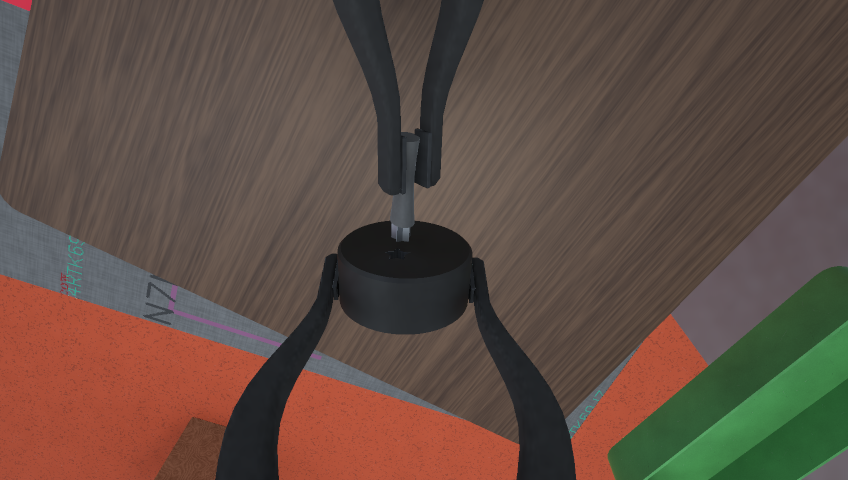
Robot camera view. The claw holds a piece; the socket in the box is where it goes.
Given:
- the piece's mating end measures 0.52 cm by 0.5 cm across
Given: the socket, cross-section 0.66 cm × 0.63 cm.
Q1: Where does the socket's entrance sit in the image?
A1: [397, 254]

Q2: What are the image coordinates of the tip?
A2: [401, 238]

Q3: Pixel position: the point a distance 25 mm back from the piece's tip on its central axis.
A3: [405, 147]

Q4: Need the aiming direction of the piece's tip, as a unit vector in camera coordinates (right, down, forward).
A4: [-0.07, 0.90, 0.43]

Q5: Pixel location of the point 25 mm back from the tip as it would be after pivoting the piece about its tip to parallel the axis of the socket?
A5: [403, 147]

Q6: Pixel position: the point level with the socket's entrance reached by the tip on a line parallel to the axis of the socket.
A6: [401, 246]

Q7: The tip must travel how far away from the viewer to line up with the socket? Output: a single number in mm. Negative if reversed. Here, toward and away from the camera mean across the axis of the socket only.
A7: -4.5

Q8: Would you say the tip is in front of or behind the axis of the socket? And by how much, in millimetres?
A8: behind, 4.5 mm

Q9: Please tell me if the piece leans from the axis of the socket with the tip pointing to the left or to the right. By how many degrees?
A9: left, 1°

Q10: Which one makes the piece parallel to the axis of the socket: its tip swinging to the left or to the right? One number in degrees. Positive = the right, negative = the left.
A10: 1

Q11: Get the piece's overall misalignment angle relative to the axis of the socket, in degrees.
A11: 1°
